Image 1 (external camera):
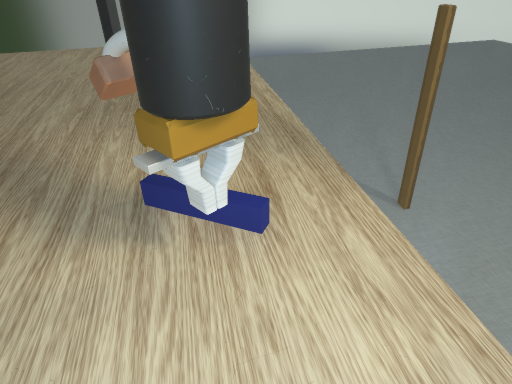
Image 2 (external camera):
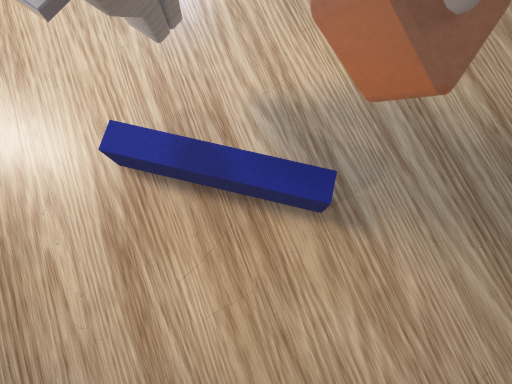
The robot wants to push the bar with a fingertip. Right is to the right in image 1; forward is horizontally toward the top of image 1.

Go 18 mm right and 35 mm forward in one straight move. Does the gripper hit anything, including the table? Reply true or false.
false
